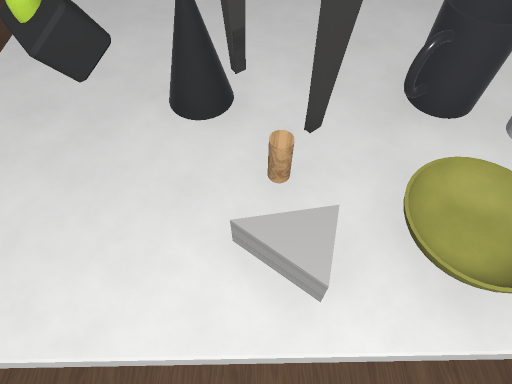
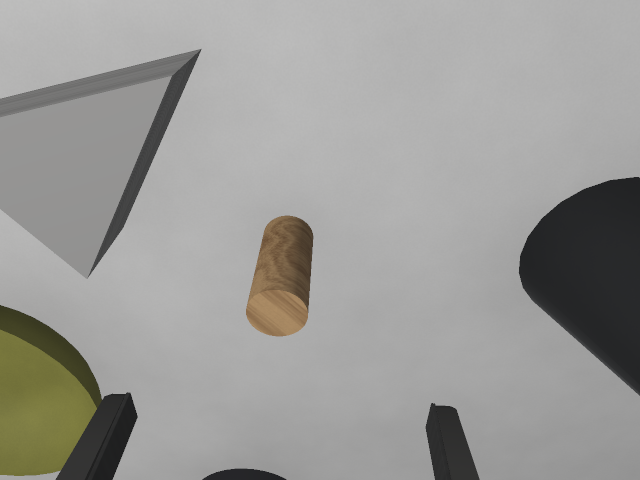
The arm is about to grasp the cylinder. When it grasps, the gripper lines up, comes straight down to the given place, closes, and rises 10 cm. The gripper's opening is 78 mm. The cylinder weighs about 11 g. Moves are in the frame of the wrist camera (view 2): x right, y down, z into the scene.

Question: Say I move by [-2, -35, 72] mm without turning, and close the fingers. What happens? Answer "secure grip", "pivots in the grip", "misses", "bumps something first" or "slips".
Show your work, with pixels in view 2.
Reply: Open fingertips: [197, 261] and [383, 268]
Their height above the table: 16 mm
Way in: clear.
The fingers overlap it by 34 mm from their tips.
Width at the pads: 21 mm
Once gripped, the pads press on it head-on.
Weight: about 11 g
Center of mass: [283, 271], 4 mm horizontally from the middle of where it's gripped
The pads can hold that.
Answer: secure grip
